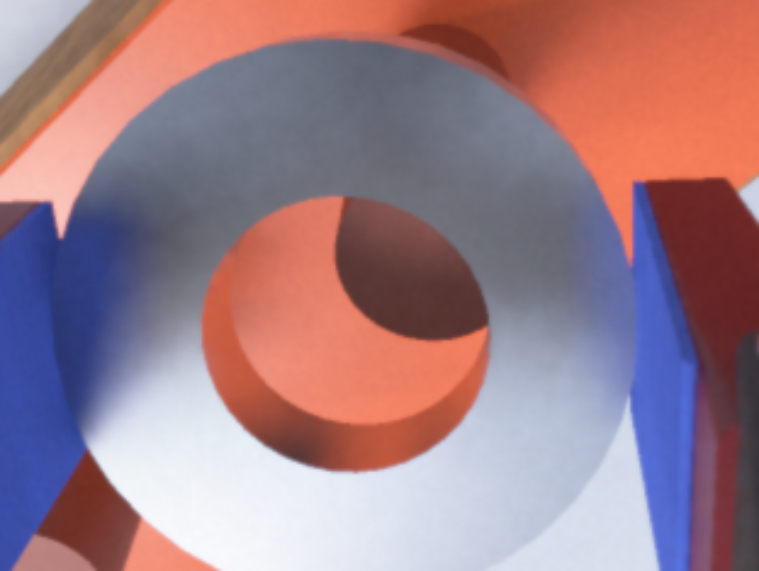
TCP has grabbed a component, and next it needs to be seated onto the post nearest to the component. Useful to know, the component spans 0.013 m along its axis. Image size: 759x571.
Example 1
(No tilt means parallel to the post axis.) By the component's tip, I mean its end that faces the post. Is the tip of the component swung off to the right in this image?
Yes.
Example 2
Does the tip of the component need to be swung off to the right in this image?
No.
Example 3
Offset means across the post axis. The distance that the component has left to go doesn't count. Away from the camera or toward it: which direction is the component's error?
Away from the camera.
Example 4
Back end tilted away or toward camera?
toward
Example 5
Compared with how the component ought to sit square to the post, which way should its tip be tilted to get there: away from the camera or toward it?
Toward it
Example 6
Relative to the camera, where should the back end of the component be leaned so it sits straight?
Away from the camera
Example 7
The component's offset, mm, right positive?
-7 mm
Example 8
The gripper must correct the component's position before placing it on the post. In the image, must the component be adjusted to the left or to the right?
To the right
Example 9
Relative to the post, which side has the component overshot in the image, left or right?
Left
